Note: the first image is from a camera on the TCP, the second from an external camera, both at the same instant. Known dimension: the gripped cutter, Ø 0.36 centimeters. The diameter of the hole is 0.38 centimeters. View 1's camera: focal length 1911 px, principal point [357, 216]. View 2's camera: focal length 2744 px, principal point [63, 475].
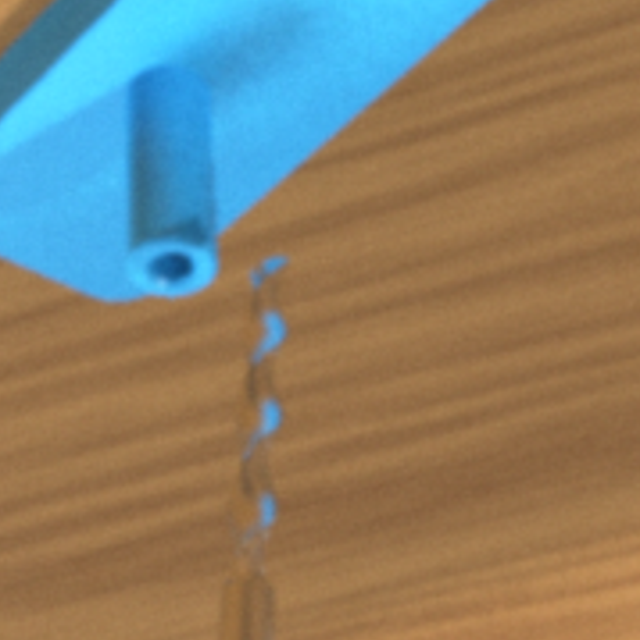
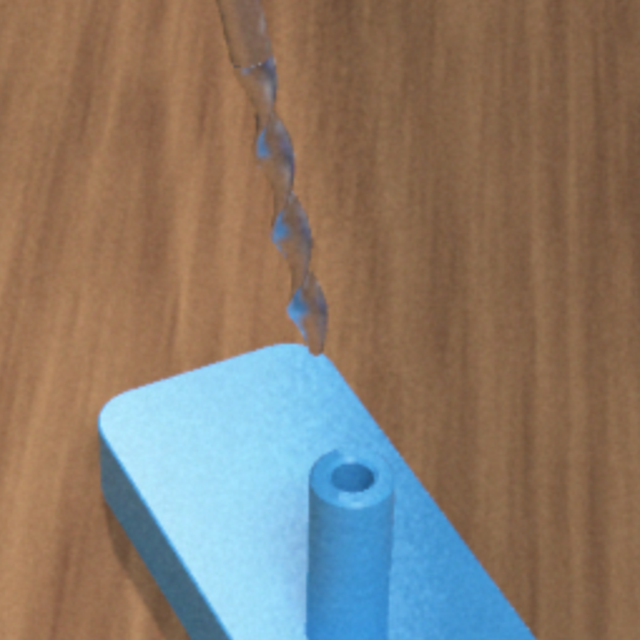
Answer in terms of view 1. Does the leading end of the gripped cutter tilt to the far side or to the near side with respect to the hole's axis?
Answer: far side
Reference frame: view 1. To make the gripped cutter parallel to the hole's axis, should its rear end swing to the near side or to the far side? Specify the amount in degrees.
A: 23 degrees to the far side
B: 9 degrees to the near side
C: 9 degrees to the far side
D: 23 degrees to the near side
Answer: C
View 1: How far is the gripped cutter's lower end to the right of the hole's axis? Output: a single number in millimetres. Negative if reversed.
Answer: 7.9
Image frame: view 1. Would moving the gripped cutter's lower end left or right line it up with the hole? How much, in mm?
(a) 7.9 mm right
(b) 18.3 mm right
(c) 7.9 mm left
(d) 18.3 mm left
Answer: c
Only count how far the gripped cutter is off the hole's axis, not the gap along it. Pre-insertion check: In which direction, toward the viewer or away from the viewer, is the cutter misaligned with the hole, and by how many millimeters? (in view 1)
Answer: Toward the viewer, 7.3 mm
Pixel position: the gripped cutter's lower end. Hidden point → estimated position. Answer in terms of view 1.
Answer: [270, 267]
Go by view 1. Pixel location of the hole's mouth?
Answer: [172, 270]
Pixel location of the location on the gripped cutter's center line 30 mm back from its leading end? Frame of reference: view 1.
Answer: [251, 564]
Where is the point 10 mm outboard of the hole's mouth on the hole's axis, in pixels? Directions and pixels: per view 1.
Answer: [174, 365]
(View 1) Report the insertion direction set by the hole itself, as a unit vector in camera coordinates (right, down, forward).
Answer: [-0.08, -0.75, 0.66]
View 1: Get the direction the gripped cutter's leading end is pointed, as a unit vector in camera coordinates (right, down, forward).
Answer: [0.01, -0.64, 0.77]
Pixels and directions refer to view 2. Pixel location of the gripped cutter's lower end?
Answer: [315, 343]
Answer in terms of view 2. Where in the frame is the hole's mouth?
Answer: [352, 474]
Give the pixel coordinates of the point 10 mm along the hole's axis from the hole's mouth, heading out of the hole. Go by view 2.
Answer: [356, 391]
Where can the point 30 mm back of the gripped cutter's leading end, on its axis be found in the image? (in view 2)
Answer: [256, 78]
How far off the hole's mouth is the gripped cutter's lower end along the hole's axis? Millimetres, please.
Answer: 6.4 mm
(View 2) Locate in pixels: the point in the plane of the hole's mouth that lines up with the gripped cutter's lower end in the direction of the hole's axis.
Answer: [313, 395]
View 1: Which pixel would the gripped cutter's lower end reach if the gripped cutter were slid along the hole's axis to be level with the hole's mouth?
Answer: [265, 207]
